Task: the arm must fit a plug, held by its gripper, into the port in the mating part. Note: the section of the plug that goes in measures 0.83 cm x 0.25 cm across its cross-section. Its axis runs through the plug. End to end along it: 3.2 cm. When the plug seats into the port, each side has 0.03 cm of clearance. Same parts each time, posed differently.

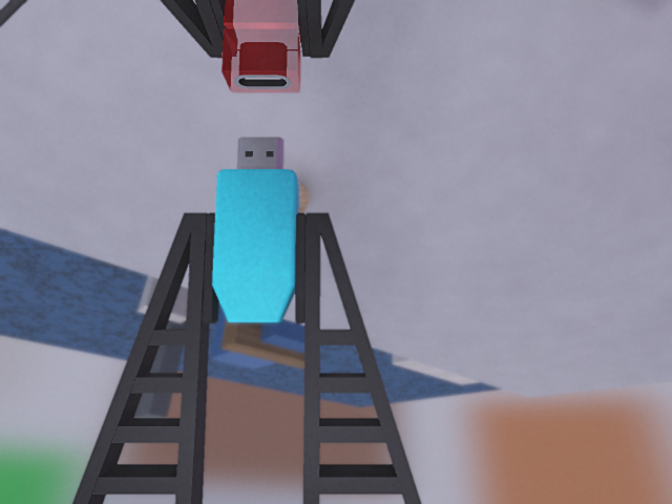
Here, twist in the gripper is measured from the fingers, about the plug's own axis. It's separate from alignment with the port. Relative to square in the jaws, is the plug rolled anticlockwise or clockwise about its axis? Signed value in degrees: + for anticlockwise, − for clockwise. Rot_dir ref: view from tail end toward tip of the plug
0.0

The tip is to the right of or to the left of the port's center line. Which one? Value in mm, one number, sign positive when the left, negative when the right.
0.0

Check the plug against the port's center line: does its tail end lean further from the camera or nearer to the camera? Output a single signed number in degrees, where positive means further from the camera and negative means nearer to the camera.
0.0

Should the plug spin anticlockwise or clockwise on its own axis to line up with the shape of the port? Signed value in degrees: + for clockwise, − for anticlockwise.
0.0

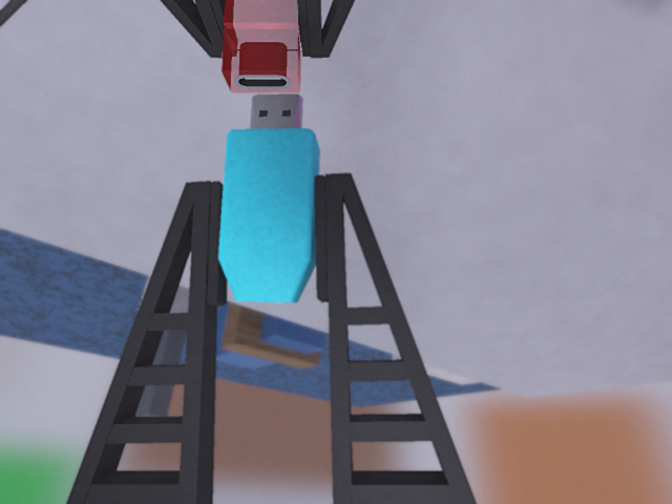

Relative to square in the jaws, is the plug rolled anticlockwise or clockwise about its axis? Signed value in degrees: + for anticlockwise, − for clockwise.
+0.1

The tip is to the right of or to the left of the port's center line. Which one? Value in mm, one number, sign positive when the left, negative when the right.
-2.6

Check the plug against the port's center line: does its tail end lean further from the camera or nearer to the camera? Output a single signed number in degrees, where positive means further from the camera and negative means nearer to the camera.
+0.5

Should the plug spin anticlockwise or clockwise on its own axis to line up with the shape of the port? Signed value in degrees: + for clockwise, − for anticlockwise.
+5.0

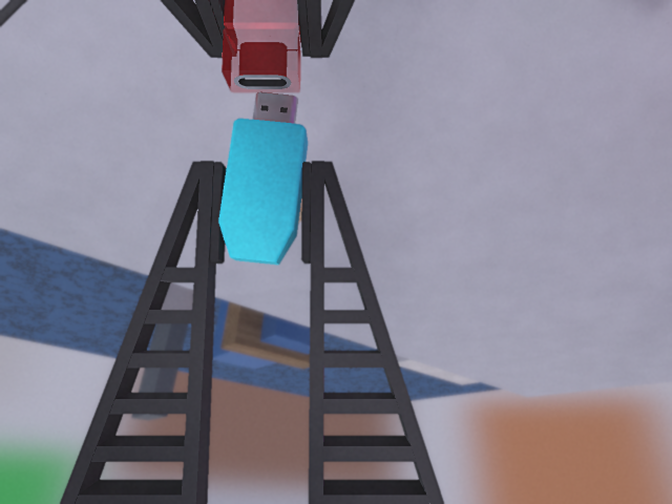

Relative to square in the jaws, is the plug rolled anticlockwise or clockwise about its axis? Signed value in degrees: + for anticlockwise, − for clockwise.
0.0

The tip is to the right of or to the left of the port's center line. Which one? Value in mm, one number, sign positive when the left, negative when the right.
-2.8

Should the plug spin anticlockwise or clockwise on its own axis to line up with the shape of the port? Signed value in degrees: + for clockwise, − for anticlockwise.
0.0

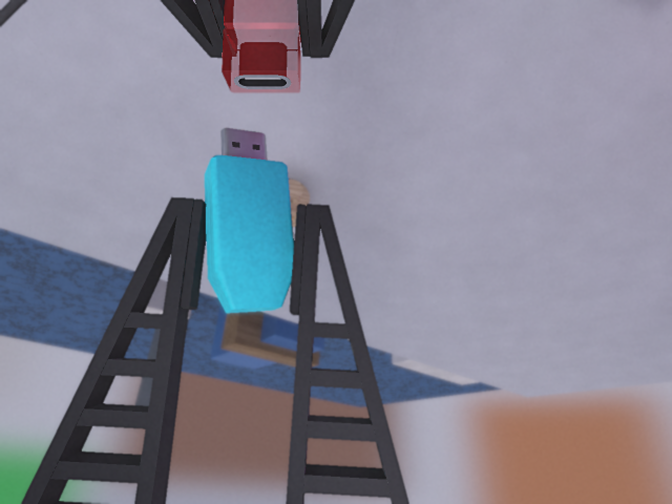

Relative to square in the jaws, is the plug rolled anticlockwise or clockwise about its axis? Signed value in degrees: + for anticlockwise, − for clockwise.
-25.7

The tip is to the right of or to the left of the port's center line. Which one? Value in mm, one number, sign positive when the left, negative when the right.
+3.2

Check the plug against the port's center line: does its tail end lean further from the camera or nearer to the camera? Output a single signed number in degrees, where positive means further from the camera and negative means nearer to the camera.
-6.3

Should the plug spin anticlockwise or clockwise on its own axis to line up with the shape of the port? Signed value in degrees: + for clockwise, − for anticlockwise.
-26.1

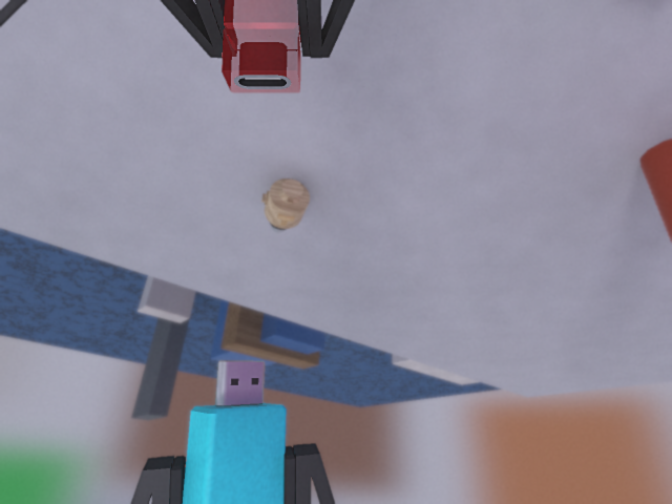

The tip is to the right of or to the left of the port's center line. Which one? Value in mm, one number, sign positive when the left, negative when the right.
+2.0

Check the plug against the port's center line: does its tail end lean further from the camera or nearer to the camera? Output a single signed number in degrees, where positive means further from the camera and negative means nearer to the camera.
-8.2

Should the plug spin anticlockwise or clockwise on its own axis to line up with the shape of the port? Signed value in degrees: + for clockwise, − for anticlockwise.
-39.9

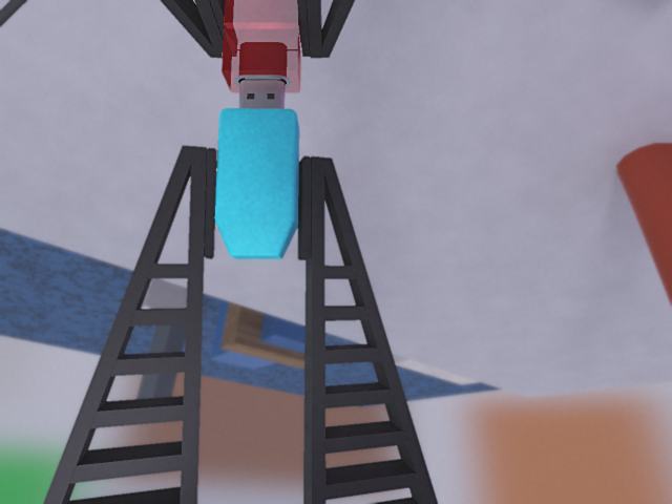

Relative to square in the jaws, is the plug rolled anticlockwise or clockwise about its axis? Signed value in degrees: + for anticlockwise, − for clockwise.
+15.7

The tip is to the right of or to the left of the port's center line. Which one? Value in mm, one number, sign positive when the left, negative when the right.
0.0

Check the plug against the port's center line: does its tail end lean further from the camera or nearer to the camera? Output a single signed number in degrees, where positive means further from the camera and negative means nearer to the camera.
0.0

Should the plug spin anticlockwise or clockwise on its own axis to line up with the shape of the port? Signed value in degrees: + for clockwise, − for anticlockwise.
0.0

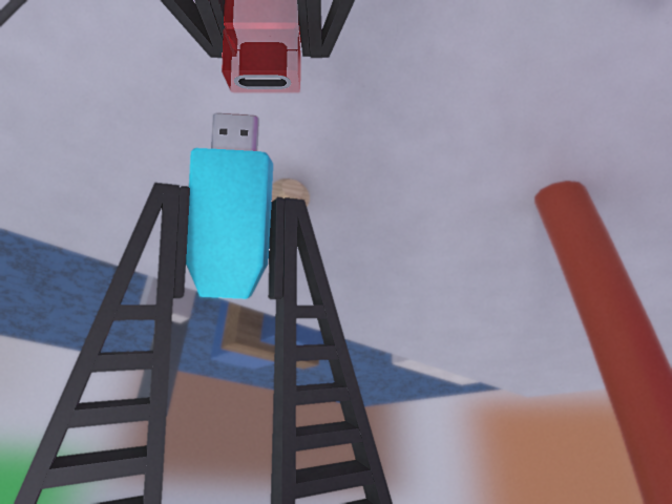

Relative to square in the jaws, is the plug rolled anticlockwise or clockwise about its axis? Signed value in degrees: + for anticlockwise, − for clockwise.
+22.9

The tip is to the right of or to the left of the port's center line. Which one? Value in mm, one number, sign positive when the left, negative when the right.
+4.5

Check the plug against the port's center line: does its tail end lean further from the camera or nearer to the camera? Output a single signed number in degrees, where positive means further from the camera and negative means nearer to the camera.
+8.9

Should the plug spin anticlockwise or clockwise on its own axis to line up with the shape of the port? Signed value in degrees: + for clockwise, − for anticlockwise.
-1.3

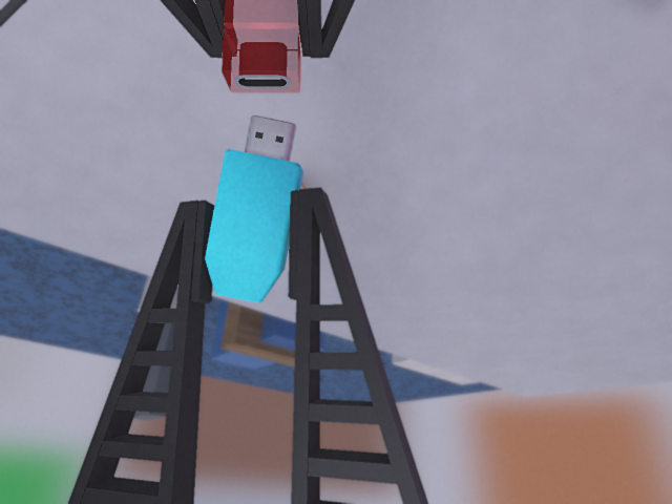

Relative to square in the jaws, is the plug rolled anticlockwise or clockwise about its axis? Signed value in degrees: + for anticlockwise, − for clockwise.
-15.7

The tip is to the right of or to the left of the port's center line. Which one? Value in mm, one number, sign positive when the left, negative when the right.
-2.2

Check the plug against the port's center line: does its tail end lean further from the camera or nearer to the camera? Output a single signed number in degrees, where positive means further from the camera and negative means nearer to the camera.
+14.0

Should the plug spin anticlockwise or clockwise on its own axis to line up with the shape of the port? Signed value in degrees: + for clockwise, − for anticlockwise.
-0.7
